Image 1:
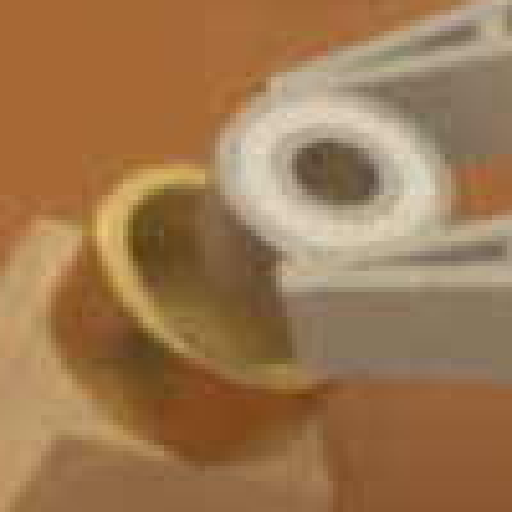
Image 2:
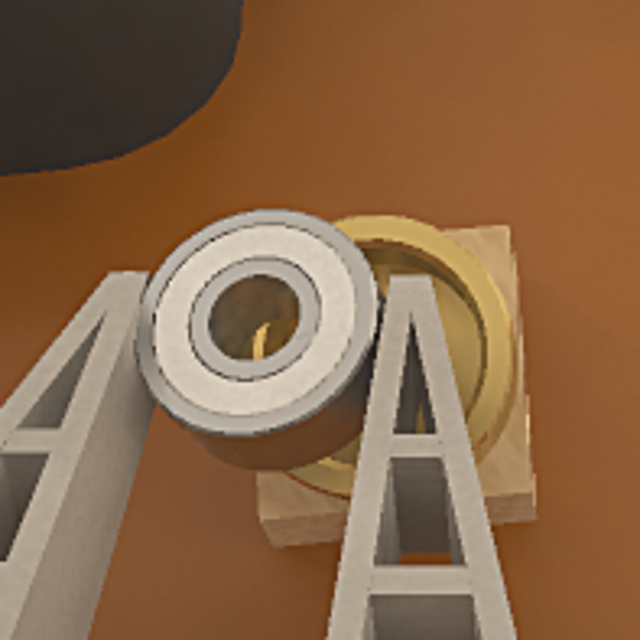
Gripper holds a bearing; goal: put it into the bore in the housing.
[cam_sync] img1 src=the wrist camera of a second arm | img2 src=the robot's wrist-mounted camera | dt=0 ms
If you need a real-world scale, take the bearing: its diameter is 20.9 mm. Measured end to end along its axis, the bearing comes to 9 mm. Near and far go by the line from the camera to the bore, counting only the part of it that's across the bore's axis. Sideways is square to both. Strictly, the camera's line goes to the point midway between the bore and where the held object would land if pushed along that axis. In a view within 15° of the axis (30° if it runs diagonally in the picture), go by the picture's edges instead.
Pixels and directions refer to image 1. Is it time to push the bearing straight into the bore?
No. Tilt the bearing's back end 11.2° right and 11.7° farther from the camera, pivoting on its leading end. Shift the bearing 0.0043 m left and 0.0048 m farther from the camera. Then guide it straight in.

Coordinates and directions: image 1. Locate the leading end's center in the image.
(312, 242)

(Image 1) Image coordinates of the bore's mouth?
(235, 271)

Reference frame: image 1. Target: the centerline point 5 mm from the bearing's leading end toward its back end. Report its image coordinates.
(325, 204)

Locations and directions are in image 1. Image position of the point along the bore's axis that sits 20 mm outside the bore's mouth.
(338, 118)

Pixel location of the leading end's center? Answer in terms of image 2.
(284, 358)

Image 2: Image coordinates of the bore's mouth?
(370, 354)

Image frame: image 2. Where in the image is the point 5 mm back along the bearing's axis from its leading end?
(268, 336)

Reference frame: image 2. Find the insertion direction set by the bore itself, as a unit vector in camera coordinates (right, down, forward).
[0.00, 0.21, 0.98]

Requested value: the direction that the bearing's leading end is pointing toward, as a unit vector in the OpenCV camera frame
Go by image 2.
[0.10, 0.46, 0.88]

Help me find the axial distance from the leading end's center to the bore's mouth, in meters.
0.0110 m

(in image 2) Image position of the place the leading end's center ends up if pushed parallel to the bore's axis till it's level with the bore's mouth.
(306, 373)

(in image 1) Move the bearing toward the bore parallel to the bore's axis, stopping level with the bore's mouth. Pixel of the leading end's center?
(256, 323)

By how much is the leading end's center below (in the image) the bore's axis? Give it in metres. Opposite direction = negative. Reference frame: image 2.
0.0019

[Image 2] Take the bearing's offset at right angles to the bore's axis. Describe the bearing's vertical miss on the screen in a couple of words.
Too far down

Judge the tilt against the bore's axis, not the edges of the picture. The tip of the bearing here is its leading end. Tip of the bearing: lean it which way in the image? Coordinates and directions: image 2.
Left

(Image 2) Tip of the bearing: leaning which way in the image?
Right
